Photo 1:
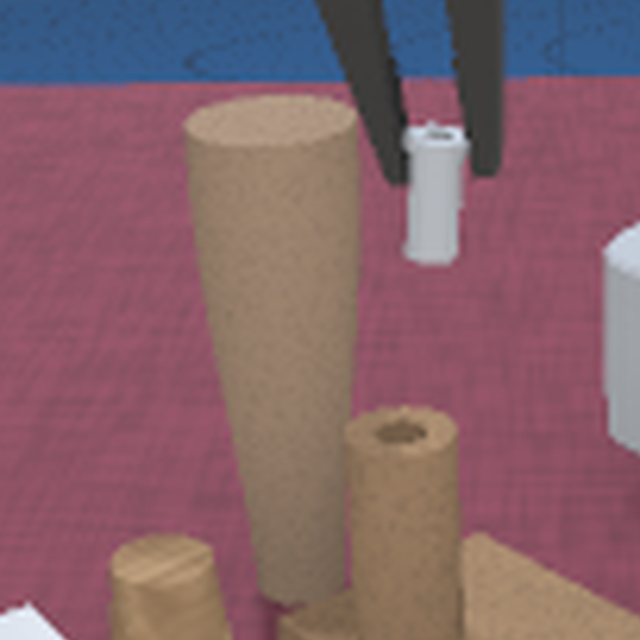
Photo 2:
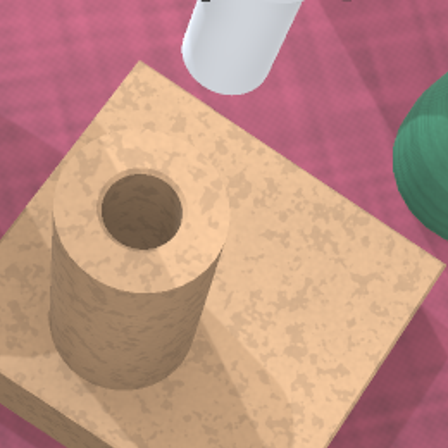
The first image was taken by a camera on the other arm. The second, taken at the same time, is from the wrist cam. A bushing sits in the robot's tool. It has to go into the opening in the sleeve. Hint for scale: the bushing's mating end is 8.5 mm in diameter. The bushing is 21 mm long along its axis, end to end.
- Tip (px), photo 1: (430,254)
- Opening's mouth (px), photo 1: (400,431)
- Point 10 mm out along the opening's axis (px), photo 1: (397,378)
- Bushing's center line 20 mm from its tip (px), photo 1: (438,140)
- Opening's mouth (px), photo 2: (142,209)
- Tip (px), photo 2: (226,54)
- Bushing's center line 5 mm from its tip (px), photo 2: (238,27)
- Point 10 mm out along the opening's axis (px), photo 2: (148,174)
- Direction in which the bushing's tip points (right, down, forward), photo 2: [-0.28, 0.29, 0.92]
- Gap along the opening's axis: 32 mm
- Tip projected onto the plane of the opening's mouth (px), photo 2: (194,184)
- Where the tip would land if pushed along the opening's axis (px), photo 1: (437,426)
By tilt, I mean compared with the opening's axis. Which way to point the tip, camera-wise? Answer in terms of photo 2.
Away from the camera.
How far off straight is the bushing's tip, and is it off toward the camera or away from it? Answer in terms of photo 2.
3°, toward the camera
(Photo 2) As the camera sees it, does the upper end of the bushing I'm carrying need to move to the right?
No
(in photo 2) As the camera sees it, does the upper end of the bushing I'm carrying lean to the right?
Yes
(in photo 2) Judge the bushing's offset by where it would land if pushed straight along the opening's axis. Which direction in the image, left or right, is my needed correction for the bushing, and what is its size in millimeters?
Left, 5 mm
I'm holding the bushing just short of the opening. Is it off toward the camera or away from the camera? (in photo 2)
It's off away from the camera.
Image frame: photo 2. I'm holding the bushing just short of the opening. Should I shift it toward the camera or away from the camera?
I should shift it toward the camera.
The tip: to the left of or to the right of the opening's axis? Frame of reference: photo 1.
Right
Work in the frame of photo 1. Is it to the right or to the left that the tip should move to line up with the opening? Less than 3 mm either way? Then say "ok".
Left
